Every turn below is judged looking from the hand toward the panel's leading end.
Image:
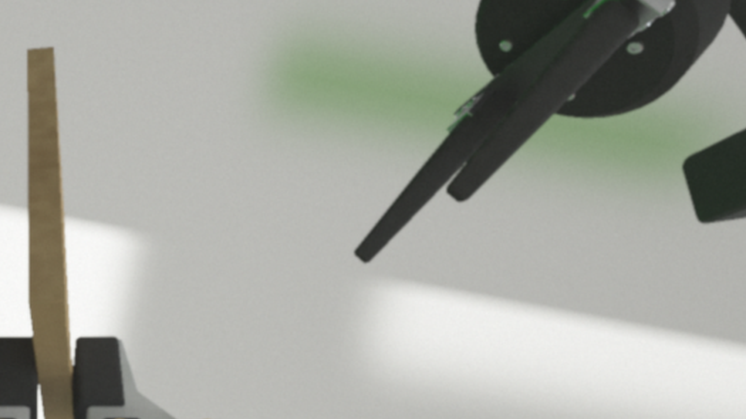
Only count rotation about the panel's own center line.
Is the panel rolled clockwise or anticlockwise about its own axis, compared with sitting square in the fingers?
Anticlockwise

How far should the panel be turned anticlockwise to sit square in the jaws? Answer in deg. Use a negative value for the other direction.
-5
